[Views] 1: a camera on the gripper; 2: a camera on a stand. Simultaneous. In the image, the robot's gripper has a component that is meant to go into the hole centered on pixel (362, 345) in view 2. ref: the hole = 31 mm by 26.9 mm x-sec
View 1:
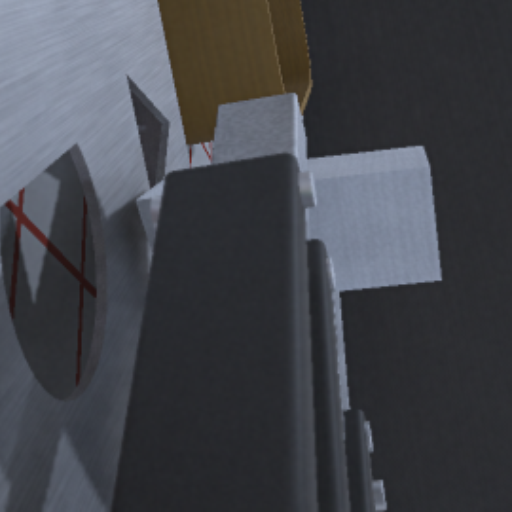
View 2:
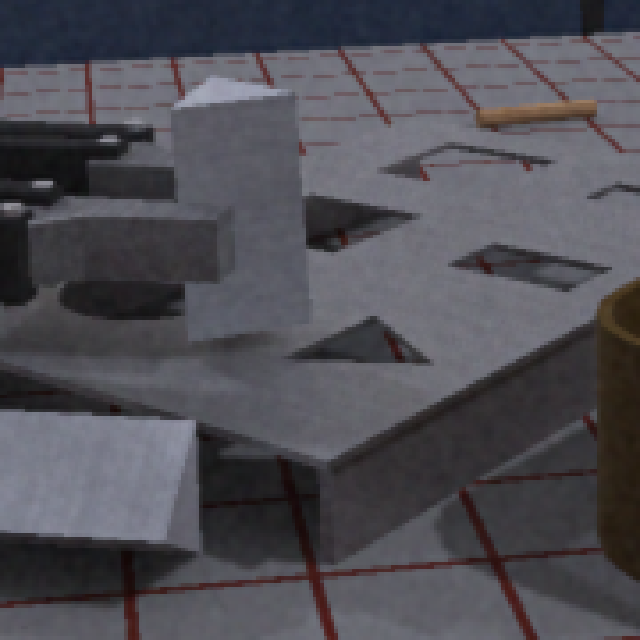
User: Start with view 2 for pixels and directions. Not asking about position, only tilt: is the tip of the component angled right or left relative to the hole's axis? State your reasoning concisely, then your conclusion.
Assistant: Tip at (243, 320)
30 mm back along its center line: (232, 178)
If it were straight, that would be at (238, 177)
The difference has a component of 6.1 px left
At about 4.97 px/mm, that's 6.1 / 4.97 = 1.2 mm
Its back end leans asin(1.2 / 30) = 2° that way, so its tip points right
Answer: right

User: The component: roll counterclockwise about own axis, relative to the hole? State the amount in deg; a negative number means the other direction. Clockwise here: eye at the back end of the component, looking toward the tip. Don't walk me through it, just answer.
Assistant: +23

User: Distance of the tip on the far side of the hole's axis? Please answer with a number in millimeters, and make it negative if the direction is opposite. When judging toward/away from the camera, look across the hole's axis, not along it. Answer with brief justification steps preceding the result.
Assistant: View 2: tip at (243, 320), hole at (362, 345)
View 1: tip at (159, 227), hole at (152, 142)
Let g be the gap along the axis, d the offset away from view 2's camera, and s the offset to the right in view 2
s ≈ -24.0 mm
In view 2 it looks 5.6 mm out along the axis: 0.94 g + 0.35 d + 0.01 s = 5.6
In view 1 it looks 15.0 mm across the axis (down is positive): -0.61 d - 0.79 s = 15.0
Solving: g = 3.8 mm, d = 6.5 mm
Answer: +6.5
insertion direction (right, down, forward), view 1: [-0.98, 0.17, 0.06]
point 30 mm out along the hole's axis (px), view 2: (359, 200)
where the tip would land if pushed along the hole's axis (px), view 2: (244, 338)
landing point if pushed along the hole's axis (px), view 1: (138, 230)

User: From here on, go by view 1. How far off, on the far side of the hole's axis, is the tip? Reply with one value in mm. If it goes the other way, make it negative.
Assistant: -19.2

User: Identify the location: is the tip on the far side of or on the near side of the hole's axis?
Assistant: near side
